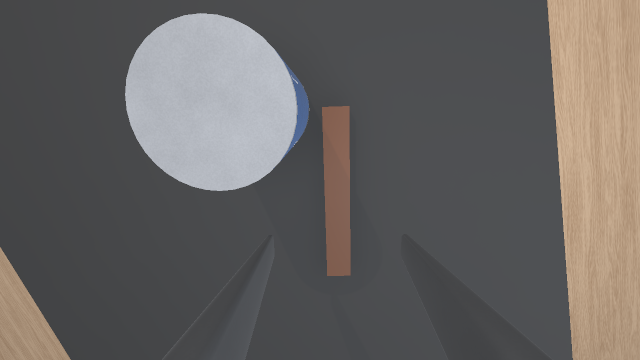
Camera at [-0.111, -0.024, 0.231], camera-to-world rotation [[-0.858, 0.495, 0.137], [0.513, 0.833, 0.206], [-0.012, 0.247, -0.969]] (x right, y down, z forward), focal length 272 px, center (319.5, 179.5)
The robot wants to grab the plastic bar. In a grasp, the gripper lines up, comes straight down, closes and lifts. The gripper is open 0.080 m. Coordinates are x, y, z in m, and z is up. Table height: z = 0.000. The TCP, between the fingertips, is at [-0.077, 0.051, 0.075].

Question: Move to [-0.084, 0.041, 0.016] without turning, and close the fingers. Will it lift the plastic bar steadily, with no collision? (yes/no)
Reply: no

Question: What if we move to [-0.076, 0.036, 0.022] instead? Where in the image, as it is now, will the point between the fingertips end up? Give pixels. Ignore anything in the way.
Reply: [323, 200]

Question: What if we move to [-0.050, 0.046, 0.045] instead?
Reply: [300, 237]
